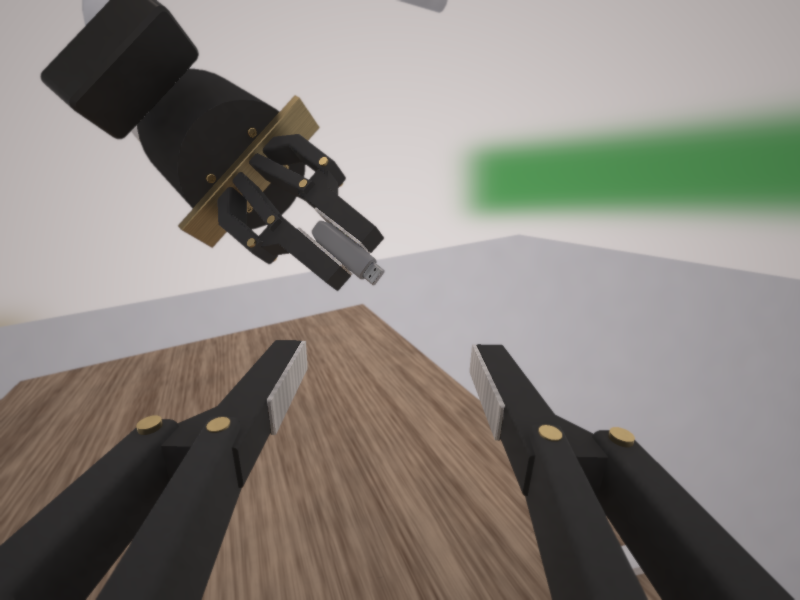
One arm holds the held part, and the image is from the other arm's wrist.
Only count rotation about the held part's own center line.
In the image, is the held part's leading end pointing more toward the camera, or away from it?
Toward
